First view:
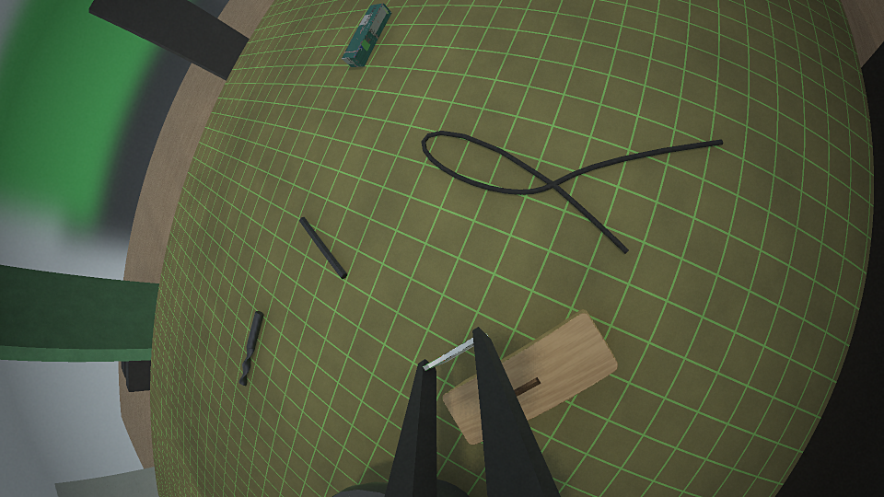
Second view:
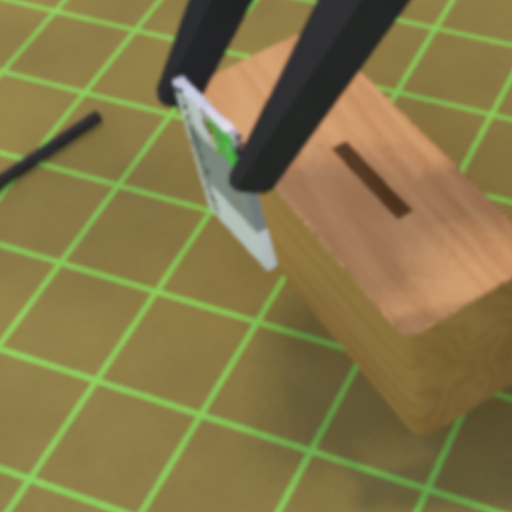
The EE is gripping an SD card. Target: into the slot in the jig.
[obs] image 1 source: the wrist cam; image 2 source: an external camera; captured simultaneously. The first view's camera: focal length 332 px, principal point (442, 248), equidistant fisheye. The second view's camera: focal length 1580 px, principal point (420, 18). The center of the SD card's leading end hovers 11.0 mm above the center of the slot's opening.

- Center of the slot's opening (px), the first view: (517, 392)
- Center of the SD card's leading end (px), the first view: (466, 347)
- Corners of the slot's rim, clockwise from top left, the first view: (494, 400), (537, 377), (541, 383), (497, 406)
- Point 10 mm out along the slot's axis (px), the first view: (513, 398)
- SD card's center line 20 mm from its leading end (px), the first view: (456, 351)
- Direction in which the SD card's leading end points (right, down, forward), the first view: [0.29, 0.20, 0.94]
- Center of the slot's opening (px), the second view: (371, 179)
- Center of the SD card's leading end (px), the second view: (242, 236)
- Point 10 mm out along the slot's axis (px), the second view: (366, 145)
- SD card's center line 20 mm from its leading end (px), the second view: (220, 156)
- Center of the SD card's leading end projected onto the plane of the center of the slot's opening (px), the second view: (251, 273)
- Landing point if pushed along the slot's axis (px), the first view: (473, 344)
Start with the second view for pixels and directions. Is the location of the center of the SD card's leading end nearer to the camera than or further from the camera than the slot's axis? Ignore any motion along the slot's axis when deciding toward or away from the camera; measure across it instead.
Nearer
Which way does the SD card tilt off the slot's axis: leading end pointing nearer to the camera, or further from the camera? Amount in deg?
7 deg nearer
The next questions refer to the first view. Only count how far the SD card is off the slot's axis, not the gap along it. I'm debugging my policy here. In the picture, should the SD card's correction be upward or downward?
Downward
